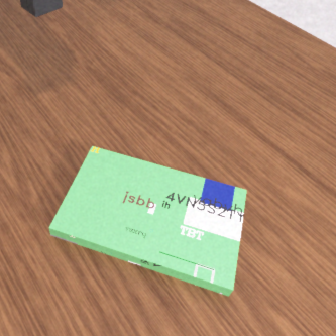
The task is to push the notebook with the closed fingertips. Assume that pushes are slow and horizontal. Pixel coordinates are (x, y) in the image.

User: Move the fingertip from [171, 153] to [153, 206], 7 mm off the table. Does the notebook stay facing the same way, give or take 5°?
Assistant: Yes
